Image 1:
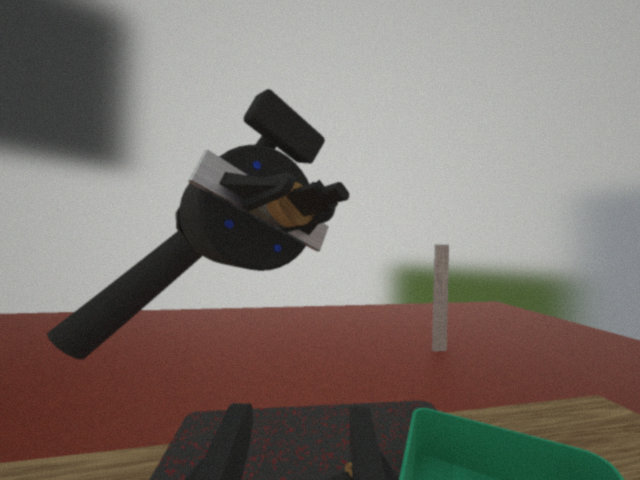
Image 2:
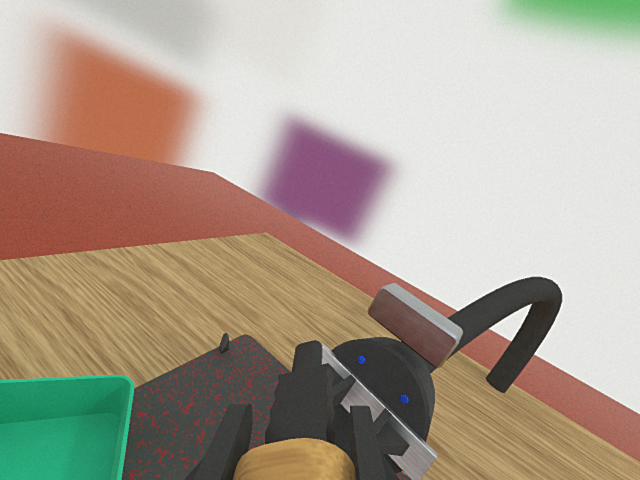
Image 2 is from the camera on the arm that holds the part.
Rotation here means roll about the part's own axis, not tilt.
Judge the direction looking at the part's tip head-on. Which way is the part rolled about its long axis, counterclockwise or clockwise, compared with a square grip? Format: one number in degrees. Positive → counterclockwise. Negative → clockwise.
-19
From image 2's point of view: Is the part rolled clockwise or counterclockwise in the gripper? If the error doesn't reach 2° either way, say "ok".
Counterclockwise
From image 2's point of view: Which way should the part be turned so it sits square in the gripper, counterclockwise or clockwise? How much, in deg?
Clockwise, 19°
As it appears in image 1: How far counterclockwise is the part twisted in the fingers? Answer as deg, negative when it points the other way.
-19
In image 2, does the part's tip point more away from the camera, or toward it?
Away
